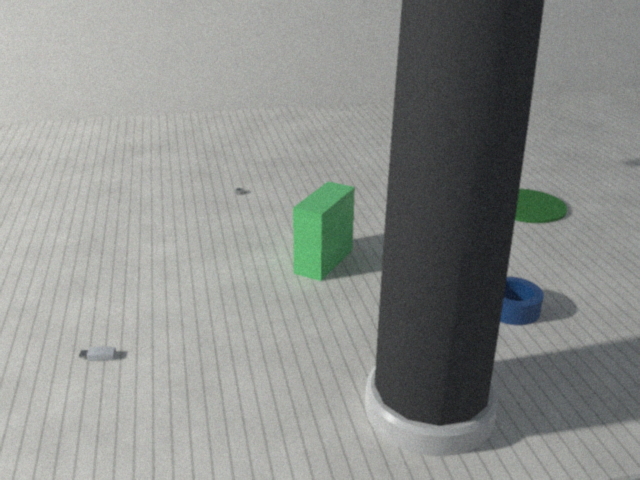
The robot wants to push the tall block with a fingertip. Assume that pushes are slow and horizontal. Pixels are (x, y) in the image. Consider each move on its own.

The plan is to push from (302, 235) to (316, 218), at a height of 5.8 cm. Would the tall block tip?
No.

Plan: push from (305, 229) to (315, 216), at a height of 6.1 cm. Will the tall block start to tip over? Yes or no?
No
